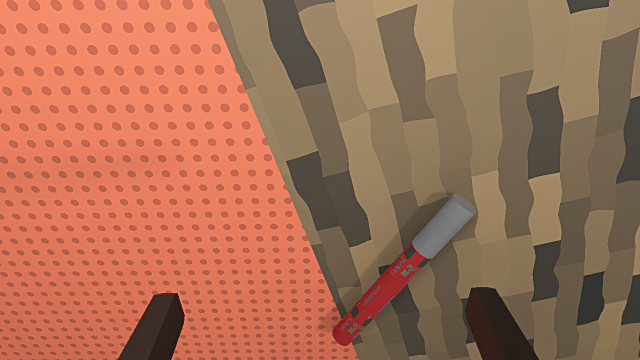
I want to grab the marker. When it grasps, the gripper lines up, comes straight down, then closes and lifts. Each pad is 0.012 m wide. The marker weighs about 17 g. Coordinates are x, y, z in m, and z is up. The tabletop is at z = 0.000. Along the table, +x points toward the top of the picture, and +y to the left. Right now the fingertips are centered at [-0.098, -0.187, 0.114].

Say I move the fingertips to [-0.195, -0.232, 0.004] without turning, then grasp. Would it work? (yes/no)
yes

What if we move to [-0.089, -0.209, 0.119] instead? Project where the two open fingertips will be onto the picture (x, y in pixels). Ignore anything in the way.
[254, 297] and [566, 291]

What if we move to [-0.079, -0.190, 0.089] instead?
[203, 200] and [463, 195]

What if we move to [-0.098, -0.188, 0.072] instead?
[216, 217] and [433, 212]

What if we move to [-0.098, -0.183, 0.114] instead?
[168, 304] and [455, 299]

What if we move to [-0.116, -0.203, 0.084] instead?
[257, 272] and [474, 268]

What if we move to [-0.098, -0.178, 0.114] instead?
[151, 304] and [438, 299]

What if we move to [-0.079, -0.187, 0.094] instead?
[189, 211] and [458, 205]
